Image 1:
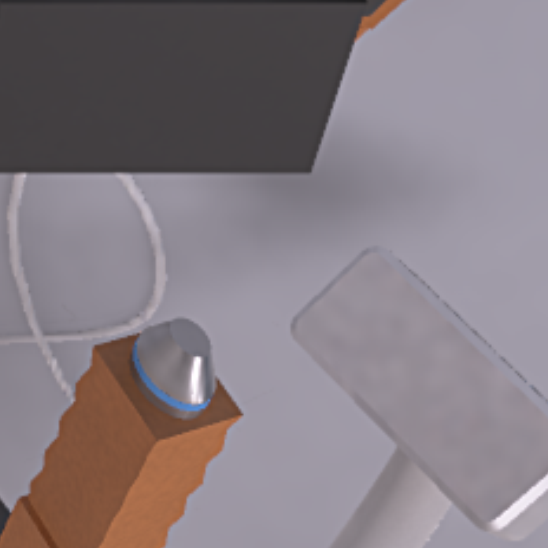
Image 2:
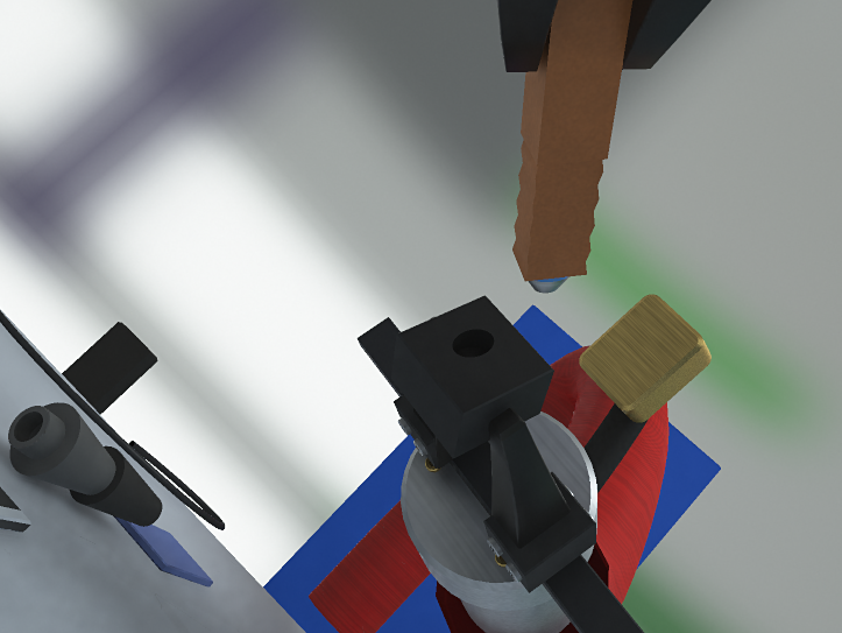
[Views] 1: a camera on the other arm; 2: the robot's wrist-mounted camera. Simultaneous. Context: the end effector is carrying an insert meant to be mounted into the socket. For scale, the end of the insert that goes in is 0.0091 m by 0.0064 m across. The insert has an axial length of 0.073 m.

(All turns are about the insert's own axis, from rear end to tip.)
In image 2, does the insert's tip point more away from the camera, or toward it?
away

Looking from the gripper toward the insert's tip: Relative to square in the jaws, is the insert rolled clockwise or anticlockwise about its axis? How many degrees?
anticlockwise, 7°

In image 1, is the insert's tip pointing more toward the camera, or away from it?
toward
